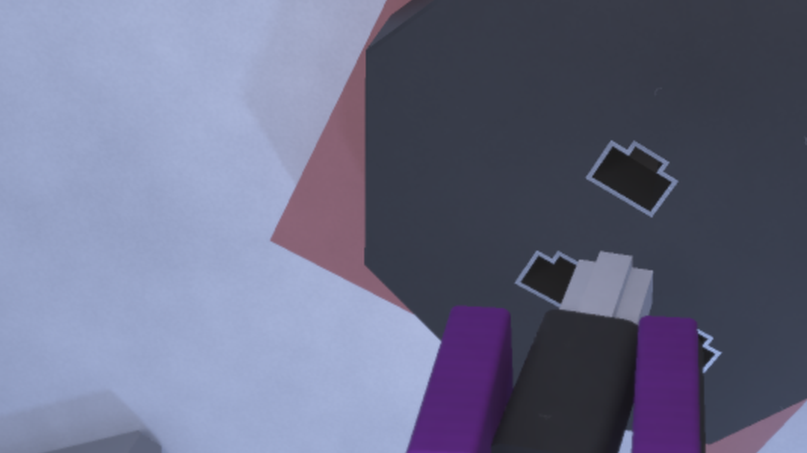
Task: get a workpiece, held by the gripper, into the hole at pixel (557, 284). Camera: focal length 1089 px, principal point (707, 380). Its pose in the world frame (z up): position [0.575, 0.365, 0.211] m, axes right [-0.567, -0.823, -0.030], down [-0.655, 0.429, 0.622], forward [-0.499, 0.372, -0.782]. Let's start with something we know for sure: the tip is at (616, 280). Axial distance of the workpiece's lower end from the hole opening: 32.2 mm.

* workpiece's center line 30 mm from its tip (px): (568, 417)
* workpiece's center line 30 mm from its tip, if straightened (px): (595, 403)
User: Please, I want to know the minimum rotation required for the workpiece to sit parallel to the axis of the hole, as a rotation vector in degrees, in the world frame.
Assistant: [9, 0, 0]
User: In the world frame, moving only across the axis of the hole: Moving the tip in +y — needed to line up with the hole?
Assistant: yes
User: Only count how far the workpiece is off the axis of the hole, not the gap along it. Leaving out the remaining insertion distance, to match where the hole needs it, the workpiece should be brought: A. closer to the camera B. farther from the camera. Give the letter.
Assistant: B
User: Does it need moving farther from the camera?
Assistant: Yes.
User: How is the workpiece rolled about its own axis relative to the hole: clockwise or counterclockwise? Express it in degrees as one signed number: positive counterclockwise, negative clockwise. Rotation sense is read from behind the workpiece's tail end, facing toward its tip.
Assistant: +30
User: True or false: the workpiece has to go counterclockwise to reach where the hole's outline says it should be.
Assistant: False.
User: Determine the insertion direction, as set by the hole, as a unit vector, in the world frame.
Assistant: [0.00, 0.00, -1.00]
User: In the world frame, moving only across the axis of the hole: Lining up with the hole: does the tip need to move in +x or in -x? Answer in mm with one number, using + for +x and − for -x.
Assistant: -9.5
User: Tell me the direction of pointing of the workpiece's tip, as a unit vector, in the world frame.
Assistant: [0.00, -0.16, -0.99]
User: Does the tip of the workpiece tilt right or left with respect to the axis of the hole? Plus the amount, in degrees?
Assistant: right, 6°
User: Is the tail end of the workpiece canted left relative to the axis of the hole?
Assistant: yes
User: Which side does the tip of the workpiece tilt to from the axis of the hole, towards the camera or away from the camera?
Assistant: towards
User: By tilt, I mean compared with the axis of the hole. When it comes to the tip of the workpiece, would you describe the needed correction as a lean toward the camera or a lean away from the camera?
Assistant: Away
